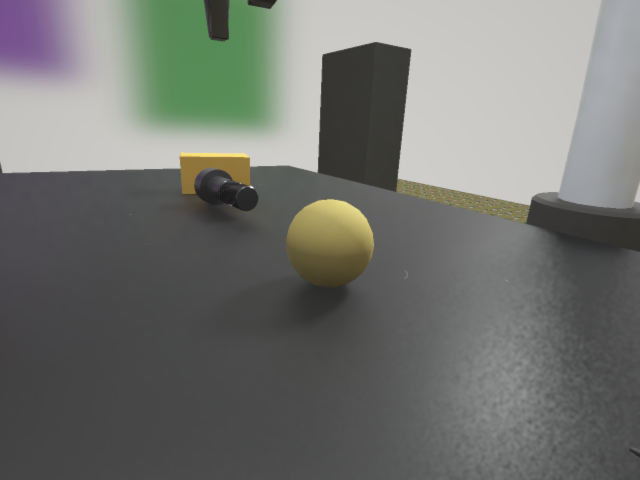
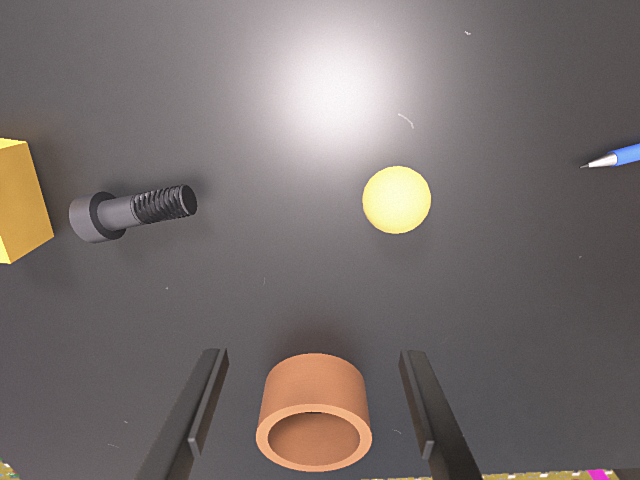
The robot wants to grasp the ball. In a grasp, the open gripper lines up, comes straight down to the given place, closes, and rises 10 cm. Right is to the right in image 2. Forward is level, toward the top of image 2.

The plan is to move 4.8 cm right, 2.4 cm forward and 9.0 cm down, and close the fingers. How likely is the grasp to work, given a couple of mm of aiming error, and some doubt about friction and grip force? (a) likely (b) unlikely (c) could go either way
a

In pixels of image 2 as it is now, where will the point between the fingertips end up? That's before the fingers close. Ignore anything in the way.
(396, 209)

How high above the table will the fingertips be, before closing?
2.3 cm

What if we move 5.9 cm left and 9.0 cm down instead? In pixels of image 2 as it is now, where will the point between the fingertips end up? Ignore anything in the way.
(224, 242)

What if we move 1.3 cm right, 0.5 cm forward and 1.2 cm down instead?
(346, 324)
